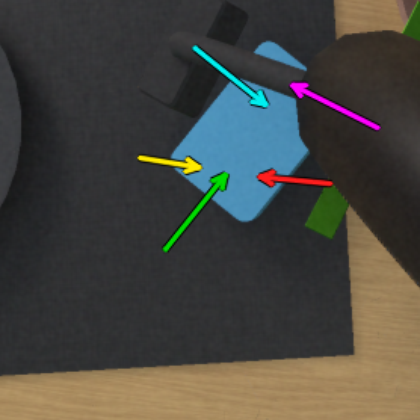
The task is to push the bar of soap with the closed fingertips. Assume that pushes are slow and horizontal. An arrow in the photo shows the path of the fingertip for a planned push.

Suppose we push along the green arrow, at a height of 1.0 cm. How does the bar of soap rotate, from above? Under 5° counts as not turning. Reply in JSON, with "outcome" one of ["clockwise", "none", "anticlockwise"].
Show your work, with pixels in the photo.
The push goes from (165, 249) to (225, 175).
In the photo, it goes mostly up.
The center of mass is at (259, 132).
The push's line passes through the center of mass.
Pushing up, through the center of mass, slides it with almost no turn.
Answer: {"outcome": "none"}
